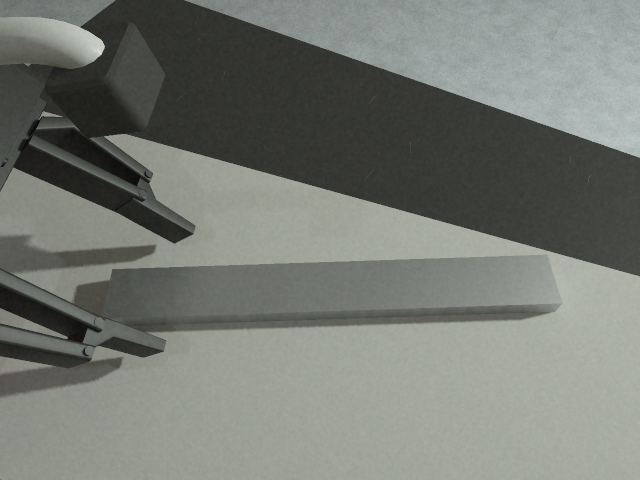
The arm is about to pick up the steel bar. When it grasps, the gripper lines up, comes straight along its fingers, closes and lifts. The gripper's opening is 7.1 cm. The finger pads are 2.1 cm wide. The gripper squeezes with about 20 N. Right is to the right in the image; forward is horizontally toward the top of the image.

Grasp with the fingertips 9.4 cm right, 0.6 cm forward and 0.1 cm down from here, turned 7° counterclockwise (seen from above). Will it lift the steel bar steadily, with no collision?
Yes.
